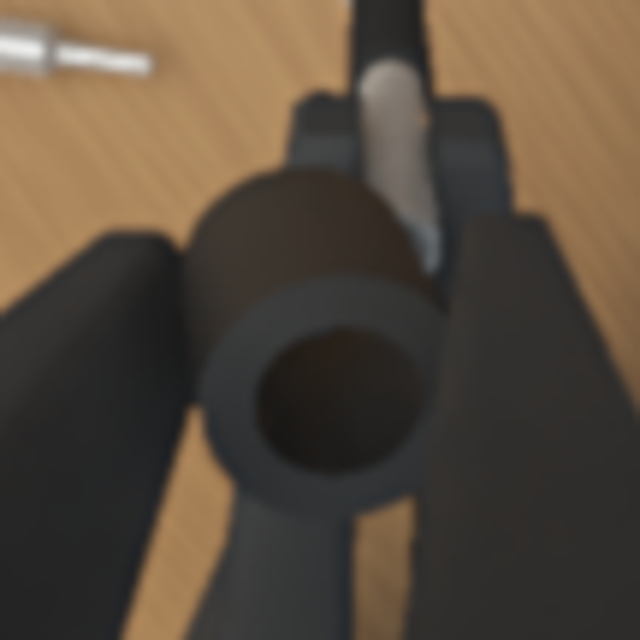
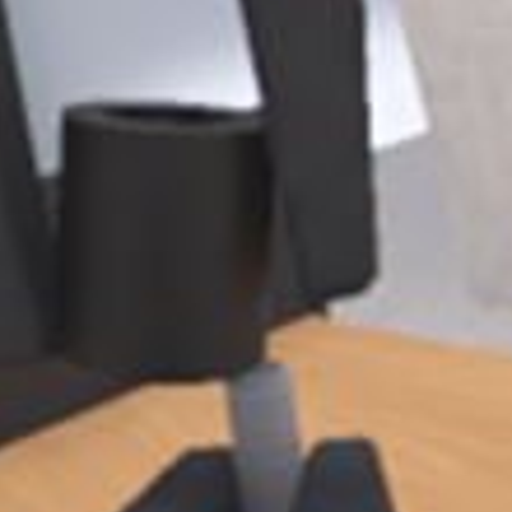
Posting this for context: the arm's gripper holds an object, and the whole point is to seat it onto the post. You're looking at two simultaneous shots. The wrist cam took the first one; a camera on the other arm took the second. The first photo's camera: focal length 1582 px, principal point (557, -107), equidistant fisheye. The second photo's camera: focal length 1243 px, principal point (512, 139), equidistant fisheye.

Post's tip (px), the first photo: (400, 252)
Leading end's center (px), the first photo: (297, 274)
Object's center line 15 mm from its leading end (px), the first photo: (327, 366)
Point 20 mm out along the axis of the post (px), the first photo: (408, 378)
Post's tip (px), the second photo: (256, 368)
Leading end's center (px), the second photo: (161, 351)
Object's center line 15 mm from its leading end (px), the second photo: (166, 177)
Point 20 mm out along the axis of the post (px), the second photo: (226, 136)
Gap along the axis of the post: 2.4 mm
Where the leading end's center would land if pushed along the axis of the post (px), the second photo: (165, 378)
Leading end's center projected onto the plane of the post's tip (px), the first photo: (298, 261)
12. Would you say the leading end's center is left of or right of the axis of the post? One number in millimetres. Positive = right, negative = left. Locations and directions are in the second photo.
-7.8
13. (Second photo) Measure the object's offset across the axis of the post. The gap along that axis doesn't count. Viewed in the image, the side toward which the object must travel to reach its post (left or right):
Right
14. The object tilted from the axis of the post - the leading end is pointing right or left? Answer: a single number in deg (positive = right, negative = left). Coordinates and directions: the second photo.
-10
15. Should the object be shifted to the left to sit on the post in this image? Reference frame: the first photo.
No
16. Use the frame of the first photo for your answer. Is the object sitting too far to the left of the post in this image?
Yes
